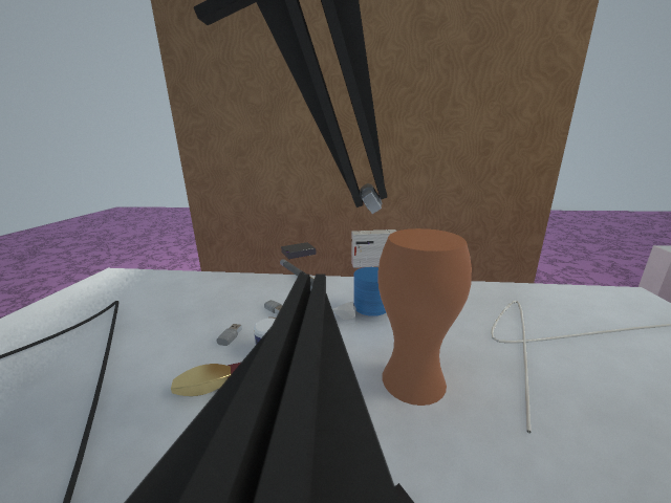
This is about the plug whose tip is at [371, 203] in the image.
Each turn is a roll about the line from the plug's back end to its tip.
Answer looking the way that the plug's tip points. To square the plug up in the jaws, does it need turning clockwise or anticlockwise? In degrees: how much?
15° anticlockwise
